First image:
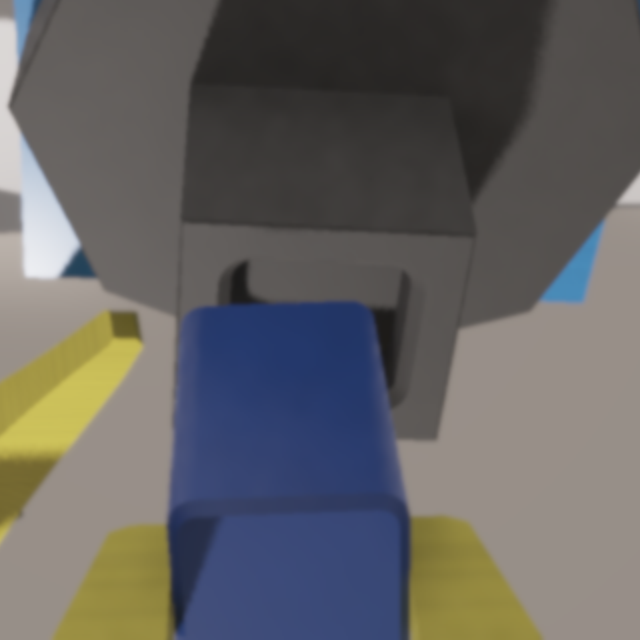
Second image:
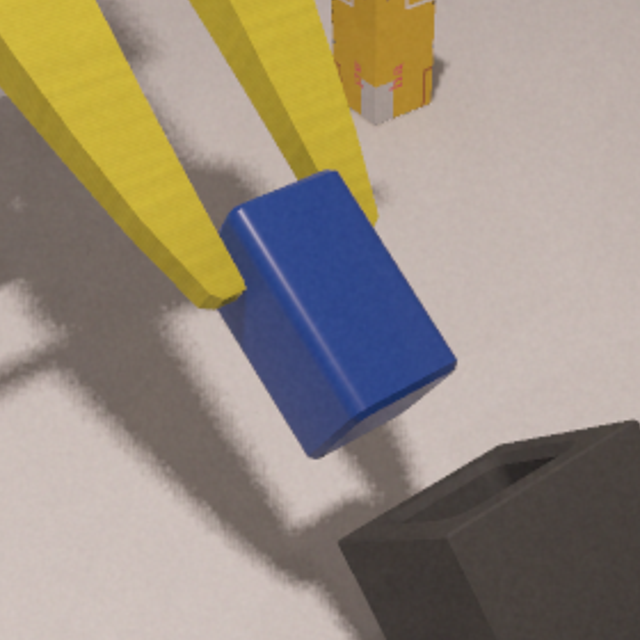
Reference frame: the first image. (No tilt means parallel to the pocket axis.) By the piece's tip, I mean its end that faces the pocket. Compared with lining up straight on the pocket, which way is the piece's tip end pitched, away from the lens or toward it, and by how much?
Away from the lens, 12°
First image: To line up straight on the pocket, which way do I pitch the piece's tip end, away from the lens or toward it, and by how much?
Toward the lens, 12°
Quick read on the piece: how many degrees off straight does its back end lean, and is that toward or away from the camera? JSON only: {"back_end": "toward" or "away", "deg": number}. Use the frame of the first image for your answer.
{"back_end": "toward", "deg": 12}
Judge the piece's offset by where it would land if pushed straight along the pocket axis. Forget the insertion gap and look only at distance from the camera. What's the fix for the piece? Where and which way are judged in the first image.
Move it away from the camera.
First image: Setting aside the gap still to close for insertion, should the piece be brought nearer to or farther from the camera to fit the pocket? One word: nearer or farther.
farther
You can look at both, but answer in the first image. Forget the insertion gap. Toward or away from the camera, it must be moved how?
Away from the camera
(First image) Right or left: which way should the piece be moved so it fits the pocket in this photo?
right
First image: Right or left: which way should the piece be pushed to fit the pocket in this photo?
It should be pushed to the right.
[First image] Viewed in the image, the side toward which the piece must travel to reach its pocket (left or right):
Right
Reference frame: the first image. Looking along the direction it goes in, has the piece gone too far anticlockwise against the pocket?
Yes
